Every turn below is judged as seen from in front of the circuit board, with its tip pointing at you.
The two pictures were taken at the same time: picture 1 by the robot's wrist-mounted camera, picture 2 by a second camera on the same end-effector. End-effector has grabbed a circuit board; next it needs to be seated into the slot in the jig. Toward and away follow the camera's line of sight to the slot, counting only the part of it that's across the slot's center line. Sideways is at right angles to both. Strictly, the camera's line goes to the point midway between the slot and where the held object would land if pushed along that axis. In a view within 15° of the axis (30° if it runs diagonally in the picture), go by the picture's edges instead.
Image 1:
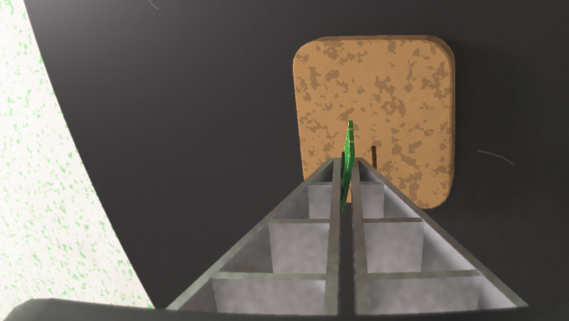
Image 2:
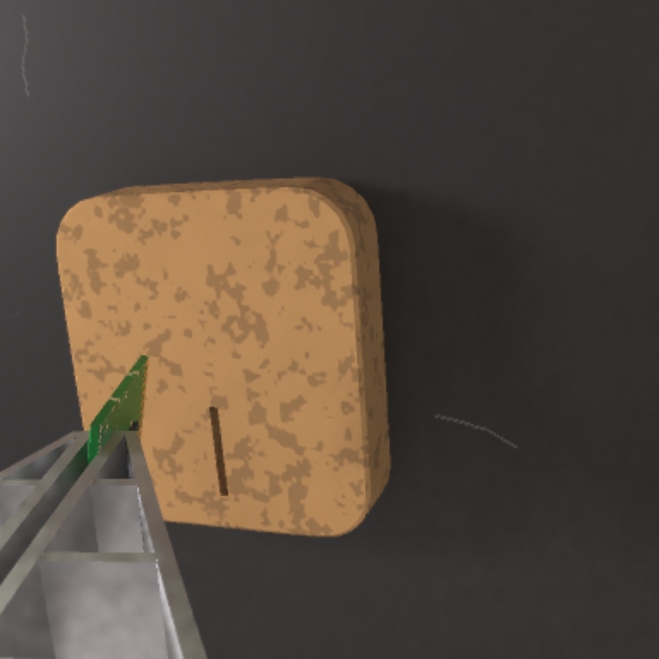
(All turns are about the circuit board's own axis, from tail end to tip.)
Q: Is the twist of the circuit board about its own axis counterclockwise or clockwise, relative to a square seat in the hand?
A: counterclockwise
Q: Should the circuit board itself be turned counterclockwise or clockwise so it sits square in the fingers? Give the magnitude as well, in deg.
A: clockwise, 10°
